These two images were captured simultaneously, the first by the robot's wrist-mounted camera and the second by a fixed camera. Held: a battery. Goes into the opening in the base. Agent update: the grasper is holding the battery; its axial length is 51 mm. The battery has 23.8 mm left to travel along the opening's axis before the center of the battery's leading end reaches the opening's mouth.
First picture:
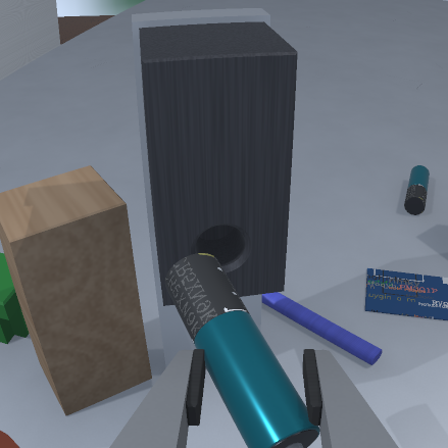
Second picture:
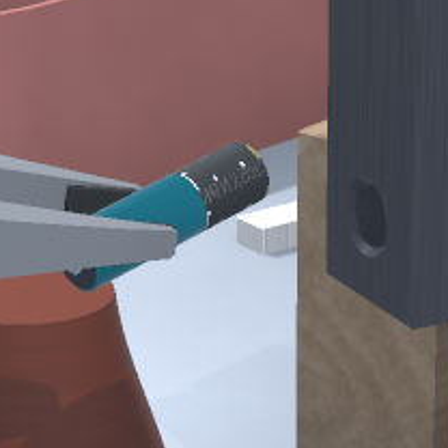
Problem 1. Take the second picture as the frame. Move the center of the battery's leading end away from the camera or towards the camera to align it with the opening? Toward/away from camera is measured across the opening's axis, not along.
towards
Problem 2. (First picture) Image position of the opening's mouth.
(221, 249)
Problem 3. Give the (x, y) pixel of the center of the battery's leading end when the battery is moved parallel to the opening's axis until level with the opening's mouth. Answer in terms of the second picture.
(342, 155)
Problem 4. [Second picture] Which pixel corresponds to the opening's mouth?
(366, 217)
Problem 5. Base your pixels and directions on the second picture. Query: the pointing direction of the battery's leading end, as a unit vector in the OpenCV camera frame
[0.67, -0.44, 0.60]
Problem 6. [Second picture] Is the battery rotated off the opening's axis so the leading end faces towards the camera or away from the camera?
away
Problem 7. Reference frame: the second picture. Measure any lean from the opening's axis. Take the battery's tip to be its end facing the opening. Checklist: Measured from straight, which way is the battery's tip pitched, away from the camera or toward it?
The tip is pitched 10° away from the camera.
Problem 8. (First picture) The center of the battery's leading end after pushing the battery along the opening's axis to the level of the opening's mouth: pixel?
(181, 221)
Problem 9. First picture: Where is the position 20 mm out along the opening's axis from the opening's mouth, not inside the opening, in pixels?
(233, 292)
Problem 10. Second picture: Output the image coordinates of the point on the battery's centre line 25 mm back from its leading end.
(163, 215)
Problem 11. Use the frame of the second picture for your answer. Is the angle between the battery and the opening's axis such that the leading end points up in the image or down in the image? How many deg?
up, 15°
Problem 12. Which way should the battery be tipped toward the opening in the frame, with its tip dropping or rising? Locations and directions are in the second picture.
dropping
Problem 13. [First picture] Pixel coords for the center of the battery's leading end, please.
(191, 273)
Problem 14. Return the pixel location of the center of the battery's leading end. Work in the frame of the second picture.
(248, 170)
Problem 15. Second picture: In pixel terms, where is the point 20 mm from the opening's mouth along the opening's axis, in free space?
(286, 230)
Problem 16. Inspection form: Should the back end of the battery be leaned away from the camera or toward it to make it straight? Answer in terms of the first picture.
The back end should be leaned 13° toward the camera.
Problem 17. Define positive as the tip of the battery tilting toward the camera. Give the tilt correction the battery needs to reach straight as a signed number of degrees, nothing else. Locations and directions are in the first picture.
-13
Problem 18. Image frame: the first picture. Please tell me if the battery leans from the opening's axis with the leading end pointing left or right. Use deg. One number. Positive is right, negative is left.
-13
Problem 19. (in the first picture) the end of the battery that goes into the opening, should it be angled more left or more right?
right
